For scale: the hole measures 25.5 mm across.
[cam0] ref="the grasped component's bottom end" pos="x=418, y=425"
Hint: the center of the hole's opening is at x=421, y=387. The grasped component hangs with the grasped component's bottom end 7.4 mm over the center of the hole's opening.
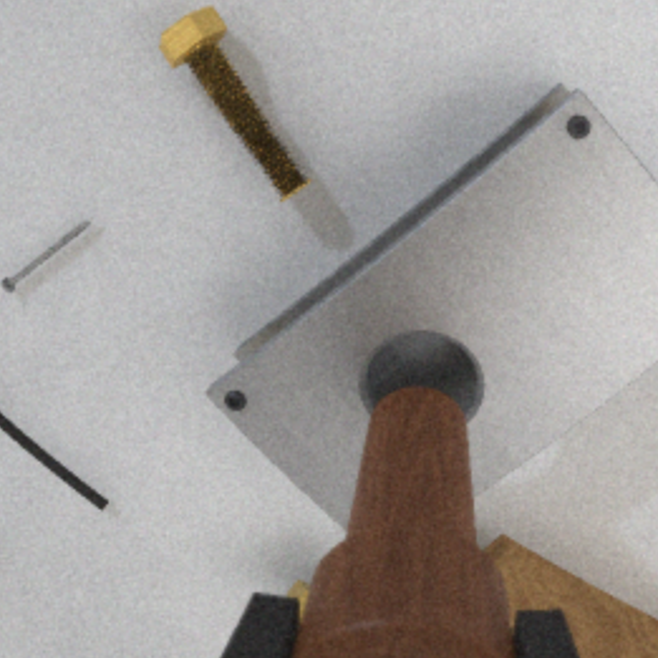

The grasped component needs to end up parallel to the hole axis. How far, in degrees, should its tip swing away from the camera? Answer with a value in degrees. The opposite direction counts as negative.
-3
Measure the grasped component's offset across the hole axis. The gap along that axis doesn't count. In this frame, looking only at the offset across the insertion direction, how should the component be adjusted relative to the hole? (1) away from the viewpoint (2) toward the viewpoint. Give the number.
2
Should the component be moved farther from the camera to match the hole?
No
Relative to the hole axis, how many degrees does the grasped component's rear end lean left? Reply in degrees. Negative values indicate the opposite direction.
-1
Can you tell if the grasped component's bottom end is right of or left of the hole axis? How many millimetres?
left, 0.1 mm
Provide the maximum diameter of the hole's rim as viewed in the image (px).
114 px
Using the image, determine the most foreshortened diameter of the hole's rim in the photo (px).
98 px
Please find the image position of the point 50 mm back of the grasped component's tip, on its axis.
x=410, y=559
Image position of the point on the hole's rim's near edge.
x=425, y=336
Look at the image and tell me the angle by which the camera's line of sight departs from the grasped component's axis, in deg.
27 degrees
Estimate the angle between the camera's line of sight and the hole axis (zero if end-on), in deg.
26 degrees
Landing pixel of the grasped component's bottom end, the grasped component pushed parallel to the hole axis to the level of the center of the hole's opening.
x=419, y=410
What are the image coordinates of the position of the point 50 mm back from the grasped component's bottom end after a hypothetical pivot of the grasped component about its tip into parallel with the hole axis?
x=405, y=569
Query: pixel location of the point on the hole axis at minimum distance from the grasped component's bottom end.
x=420, y=401
